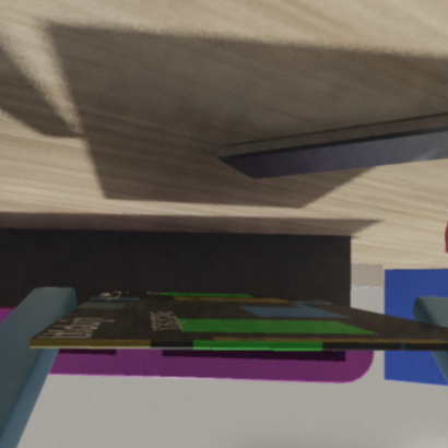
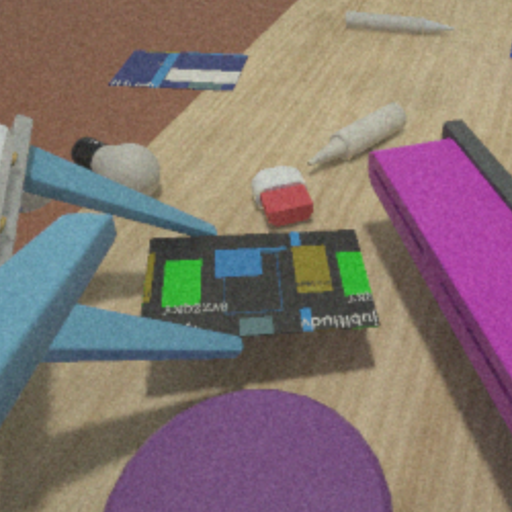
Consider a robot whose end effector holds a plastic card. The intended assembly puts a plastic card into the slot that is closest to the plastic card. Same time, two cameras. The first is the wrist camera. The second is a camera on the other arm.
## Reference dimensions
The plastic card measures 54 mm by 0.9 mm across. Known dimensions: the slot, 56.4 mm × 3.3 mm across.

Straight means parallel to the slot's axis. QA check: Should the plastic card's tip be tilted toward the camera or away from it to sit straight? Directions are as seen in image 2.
The tip should be tilted 3° away from the camera.
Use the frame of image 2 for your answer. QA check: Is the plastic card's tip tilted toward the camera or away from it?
The tip is tilted 3° toward the camera.
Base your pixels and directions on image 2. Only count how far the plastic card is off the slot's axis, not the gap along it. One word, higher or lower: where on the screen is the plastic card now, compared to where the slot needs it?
lower
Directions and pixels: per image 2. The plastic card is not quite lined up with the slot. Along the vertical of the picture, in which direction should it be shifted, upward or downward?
Upward
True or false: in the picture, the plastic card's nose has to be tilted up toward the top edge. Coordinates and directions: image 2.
True
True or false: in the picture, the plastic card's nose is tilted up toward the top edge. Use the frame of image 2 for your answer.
False
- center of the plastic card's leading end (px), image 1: (200, 295)
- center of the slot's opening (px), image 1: (253, 353)
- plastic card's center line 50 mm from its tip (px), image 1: (233, 312)
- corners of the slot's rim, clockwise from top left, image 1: (162, 345), (346, 350), (346, 361), (161, 356)
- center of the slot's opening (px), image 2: (396, 207)
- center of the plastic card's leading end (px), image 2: (366, 273)
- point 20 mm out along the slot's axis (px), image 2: (350, 217)
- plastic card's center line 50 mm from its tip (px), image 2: (240, 281)
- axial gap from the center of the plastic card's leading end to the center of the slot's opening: 18 mm
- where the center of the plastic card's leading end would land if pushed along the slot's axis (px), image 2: (408, 264)
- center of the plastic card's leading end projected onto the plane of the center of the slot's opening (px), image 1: (202, 295)
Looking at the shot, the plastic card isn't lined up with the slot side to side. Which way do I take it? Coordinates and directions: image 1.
Right
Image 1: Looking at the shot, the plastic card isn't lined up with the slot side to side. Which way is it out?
Left
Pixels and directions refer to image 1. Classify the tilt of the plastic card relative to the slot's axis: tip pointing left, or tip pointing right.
left
